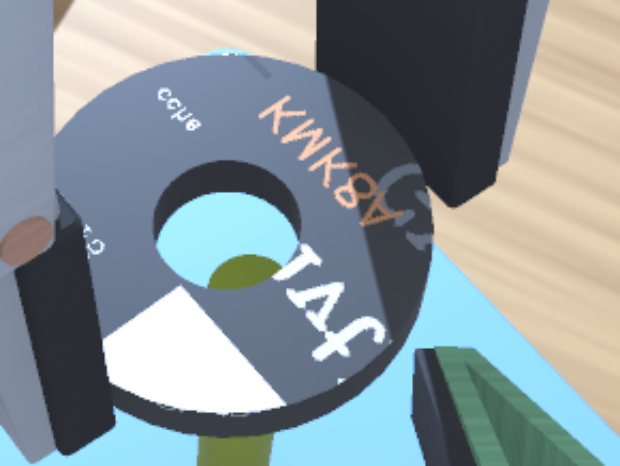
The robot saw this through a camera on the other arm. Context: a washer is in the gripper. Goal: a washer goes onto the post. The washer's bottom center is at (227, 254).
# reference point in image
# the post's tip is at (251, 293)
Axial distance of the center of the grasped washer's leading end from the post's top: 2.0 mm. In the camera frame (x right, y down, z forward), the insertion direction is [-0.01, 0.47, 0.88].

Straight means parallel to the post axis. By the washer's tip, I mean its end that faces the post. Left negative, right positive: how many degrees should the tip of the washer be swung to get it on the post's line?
-3°

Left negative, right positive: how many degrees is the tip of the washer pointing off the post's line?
3°

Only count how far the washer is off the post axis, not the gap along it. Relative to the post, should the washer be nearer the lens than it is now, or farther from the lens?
Nearer

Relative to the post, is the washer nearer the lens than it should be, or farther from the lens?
Farther

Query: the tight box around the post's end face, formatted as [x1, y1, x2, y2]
[206, 254, 295, 333]

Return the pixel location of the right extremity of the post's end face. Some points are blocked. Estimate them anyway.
(295, 297)

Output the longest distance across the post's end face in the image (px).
89

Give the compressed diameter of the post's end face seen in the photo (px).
78

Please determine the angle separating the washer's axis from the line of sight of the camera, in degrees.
28

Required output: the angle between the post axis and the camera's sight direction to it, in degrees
27

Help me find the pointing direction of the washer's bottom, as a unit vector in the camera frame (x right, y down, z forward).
[0.04, 0.47, 0.88]

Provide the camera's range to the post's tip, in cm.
17.9 cm
